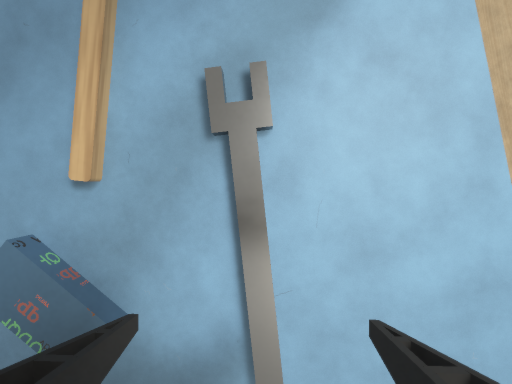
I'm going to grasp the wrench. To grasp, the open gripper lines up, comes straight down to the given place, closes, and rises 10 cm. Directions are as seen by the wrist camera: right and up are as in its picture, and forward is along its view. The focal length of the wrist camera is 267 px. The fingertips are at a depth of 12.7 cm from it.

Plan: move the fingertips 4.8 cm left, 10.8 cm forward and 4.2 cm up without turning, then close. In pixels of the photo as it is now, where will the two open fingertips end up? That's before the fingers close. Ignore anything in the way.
[138, 215] and [261, 217]

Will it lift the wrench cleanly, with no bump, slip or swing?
No
